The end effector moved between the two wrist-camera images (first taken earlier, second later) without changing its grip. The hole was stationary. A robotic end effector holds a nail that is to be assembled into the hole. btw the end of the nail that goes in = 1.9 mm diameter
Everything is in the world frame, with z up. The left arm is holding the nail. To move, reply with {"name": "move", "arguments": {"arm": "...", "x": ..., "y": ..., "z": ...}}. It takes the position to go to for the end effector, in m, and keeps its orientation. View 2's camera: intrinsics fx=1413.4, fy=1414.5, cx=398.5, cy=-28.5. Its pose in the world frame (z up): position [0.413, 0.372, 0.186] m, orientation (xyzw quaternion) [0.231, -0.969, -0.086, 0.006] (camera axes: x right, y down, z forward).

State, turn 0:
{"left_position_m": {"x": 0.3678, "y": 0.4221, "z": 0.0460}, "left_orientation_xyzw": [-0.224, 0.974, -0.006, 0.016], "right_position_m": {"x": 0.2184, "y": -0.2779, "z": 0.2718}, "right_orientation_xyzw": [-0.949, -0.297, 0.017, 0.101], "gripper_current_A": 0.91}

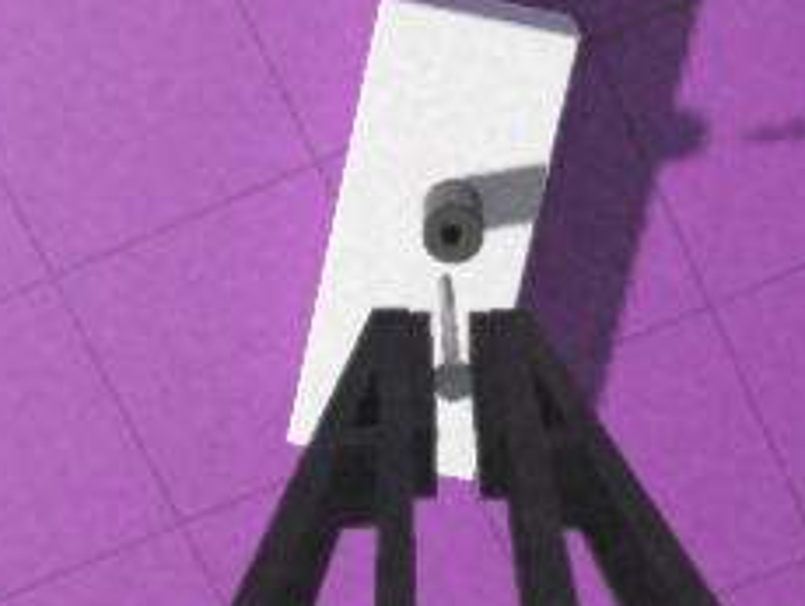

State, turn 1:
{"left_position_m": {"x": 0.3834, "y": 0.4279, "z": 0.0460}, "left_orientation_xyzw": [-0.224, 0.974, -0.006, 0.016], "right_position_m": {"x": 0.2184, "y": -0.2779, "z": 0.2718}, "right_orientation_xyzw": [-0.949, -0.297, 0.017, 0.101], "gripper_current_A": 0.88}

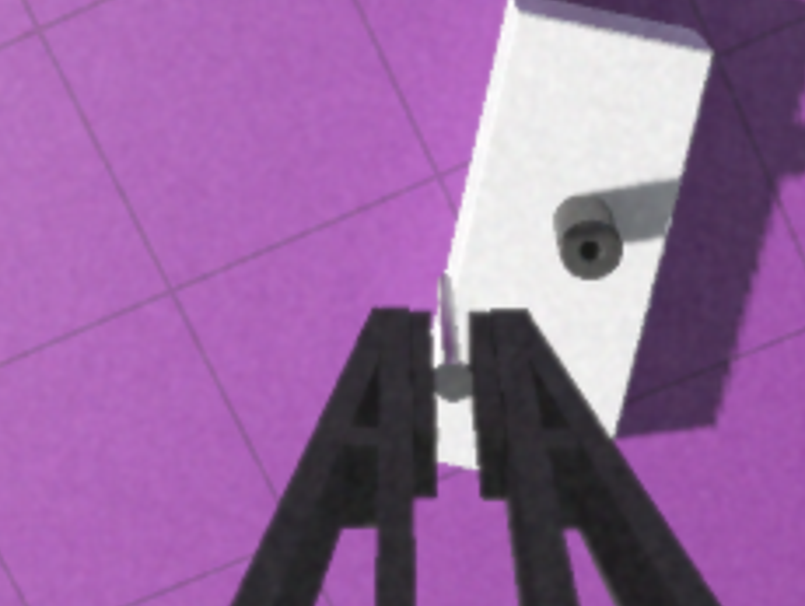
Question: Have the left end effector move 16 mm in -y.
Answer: {"name": "move", "arguments": {"arm": "left", "x": 0.3834, "y": 0.4119, "z": 0.0460}}
